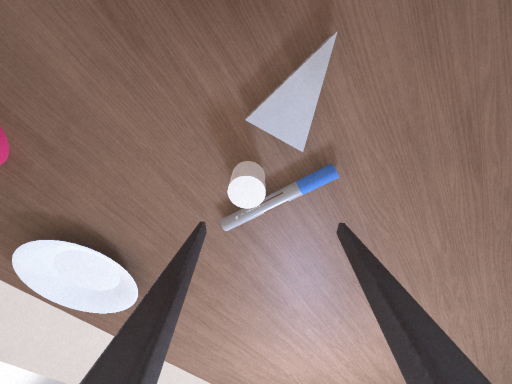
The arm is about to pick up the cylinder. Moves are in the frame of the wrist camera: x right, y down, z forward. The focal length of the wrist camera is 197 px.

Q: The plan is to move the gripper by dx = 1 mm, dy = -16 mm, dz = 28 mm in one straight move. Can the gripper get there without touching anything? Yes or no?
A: Yes

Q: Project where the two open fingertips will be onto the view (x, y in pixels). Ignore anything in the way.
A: (214, 203) and (325, 204)

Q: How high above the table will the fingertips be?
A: 40 mm
